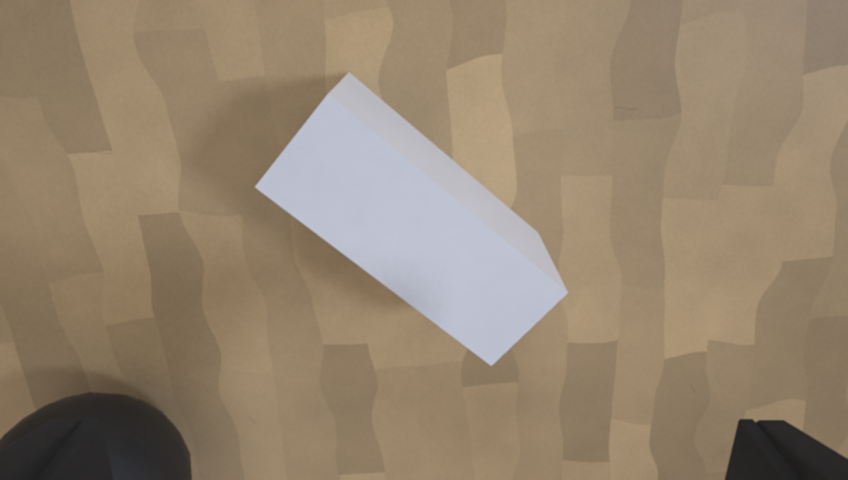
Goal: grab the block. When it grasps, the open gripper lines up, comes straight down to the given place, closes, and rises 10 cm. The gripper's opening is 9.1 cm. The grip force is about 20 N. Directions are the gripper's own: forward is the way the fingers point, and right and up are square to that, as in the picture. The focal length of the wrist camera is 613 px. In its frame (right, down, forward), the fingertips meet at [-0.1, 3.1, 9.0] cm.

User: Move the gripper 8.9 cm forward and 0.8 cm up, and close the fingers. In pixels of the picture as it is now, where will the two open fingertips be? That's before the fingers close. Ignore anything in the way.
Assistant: [256, 205] and [585, 206]

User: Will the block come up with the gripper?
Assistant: Yes.

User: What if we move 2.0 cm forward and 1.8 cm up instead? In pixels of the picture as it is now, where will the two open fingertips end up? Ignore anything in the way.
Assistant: [147, 279] and [692, 281]
